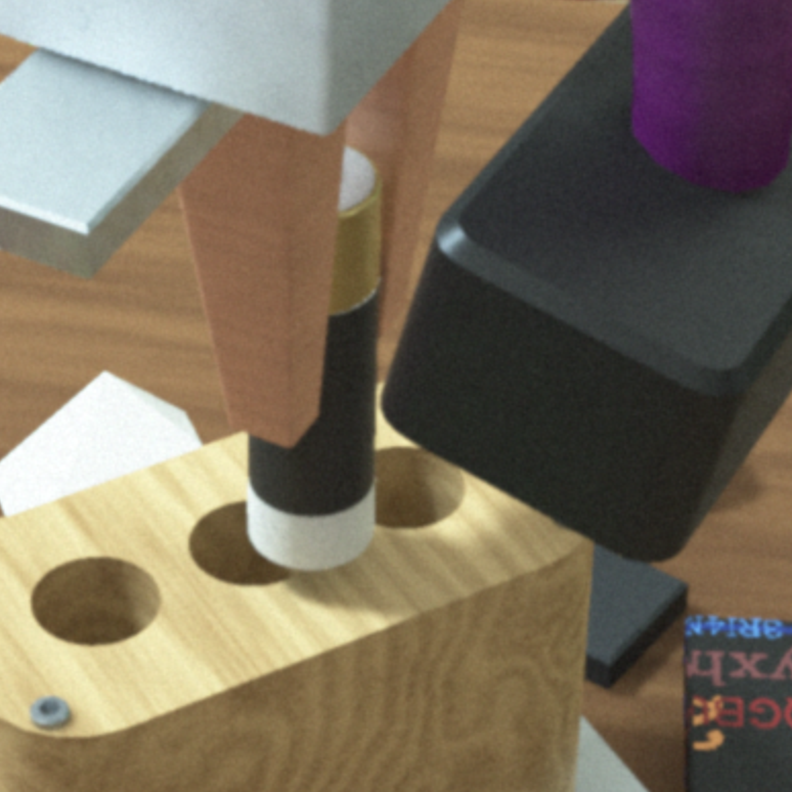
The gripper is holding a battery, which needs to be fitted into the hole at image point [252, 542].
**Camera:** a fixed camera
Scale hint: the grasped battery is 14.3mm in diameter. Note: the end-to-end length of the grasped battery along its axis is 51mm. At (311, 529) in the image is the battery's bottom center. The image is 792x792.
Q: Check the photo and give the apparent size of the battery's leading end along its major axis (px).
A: 125

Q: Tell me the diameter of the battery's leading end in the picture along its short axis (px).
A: 84

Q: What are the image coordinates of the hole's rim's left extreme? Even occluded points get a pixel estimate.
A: (188, 542)

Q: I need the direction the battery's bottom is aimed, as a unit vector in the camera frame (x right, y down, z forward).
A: [-0.03, 0.77, 0.64]

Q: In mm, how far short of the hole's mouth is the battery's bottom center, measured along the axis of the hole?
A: 4.7 mm

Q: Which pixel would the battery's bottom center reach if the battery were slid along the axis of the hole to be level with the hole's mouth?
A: (310, 559)

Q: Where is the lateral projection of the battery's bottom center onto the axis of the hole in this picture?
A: (252, 512)

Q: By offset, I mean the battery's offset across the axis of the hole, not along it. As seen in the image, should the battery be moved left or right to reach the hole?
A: Left

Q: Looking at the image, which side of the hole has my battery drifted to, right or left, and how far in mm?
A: Right, 6.7 mm

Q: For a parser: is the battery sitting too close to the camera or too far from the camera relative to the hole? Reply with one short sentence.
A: It is too close to the camera.

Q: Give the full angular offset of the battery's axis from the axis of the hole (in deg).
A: 0
